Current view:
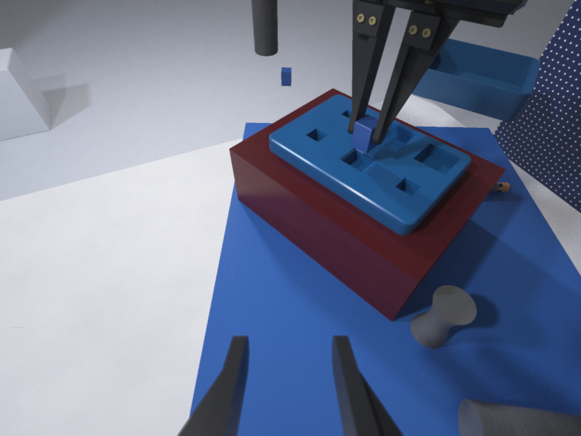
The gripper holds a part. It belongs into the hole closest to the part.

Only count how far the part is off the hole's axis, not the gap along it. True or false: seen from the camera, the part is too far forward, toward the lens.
False
